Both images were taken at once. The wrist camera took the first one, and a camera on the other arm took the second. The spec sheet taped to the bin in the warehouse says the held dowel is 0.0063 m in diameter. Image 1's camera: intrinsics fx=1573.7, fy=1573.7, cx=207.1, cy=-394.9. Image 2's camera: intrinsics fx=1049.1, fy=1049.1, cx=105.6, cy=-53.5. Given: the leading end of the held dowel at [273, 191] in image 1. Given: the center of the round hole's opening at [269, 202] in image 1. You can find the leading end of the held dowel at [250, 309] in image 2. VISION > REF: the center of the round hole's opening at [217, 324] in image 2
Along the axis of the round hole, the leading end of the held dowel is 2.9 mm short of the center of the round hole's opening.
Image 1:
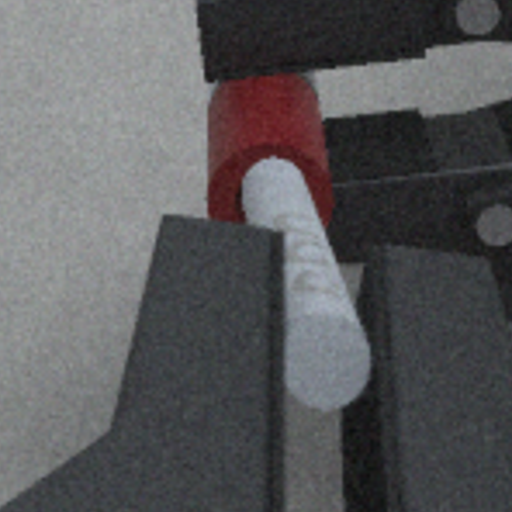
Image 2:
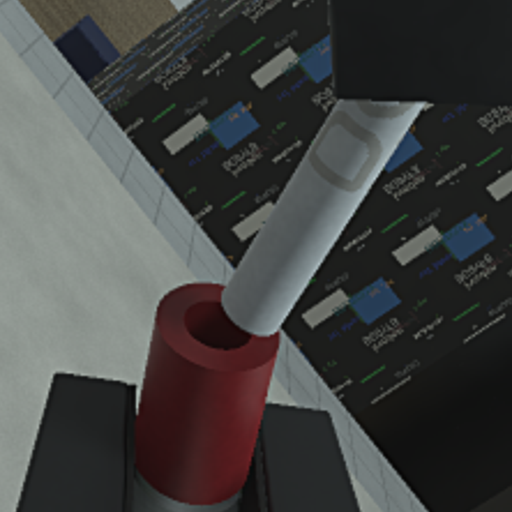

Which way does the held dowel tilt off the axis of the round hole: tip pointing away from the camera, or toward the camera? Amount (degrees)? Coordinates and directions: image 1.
Away, 15°
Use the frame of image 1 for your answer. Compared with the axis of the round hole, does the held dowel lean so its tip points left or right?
Left
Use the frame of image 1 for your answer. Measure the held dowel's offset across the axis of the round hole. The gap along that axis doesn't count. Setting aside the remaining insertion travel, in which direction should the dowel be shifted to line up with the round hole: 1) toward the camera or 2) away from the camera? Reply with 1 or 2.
2
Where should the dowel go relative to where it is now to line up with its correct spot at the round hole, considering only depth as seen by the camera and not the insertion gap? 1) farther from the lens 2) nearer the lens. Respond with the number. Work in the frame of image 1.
1
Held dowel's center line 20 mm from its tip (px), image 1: [293, 255]
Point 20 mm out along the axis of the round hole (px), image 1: [278, 324]
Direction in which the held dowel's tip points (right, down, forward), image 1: [-0.04, 0.10, 0.99]
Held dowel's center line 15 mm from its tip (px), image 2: [320, 197]
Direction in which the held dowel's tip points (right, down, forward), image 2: [-0.37, 0.83, 0.42]
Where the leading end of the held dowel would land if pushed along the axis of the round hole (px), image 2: [245, 332]
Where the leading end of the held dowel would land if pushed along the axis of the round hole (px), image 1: [272, 176]
